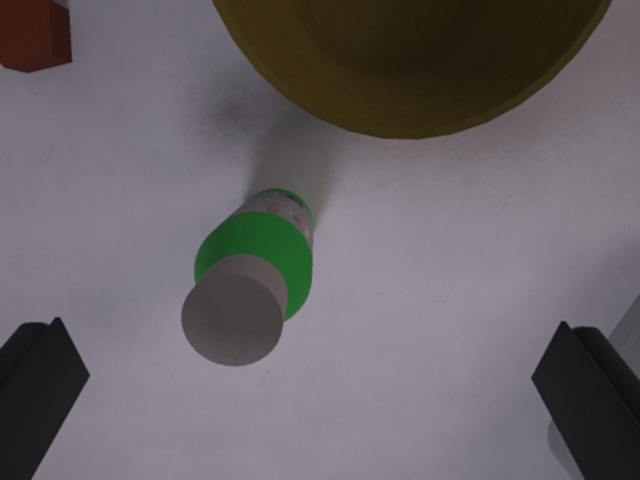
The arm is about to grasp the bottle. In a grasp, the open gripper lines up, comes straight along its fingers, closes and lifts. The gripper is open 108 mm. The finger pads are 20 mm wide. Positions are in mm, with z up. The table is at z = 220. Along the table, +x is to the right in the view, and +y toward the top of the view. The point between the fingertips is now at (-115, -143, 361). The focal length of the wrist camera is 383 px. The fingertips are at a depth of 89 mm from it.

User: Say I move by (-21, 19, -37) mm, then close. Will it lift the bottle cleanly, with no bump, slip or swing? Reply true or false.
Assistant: true

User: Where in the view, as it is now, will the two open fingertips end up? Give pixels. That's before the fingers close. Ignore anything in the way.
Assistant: (71, 231) and (419, 235)

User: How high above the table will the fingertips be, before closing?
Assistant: 104 mm
